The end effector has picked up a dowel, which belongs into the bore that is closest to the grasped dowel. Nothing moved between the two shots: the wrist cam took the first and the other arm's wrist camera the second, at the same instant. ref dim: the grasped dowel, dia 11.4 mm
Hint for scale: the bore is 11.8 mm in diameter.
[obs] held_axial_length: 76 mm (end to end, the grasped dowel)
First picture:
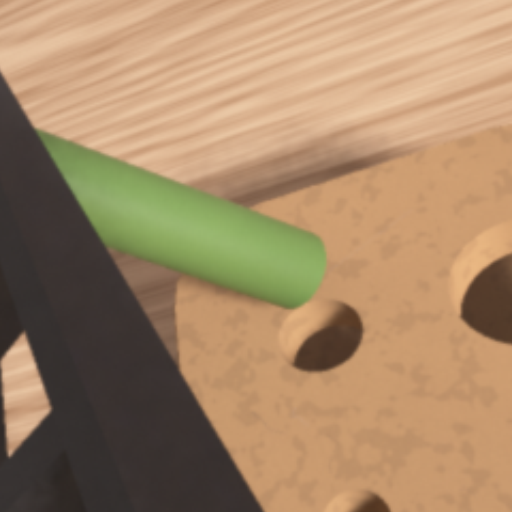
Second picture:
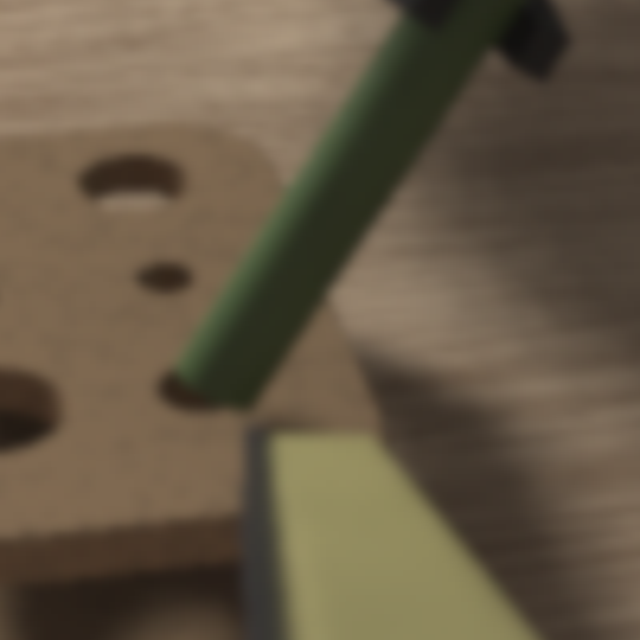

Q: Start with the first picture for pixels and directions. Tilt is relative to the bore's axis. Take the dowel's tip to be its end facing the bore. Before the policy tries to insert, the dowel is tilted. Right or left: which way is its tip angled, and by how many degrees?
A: Right, 32 degrees
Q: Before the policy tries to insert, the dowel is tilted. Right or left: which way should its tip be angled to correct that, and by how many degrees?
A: Left, 32 degrees
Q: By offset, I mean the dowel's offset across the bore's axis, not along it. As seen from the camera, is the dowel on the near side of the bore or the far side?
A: far
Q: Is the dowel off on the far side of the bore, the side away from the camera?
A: Yes
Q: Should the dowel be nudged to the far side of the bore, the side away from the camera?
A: No
